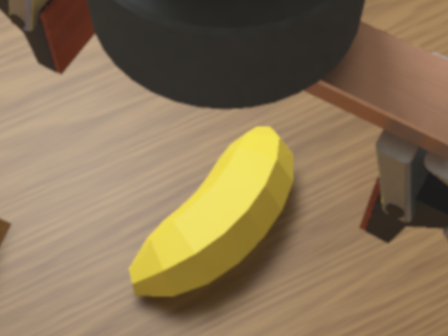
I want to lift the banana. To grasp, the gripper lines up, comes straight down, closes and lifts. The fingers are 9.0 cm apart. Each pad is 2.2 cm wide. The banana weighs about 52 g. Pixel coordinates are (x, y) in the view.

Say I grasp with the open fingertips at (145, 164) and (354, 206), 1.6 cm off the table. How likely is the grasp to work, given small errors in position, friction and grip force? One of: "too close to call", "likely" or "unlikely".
too close to call
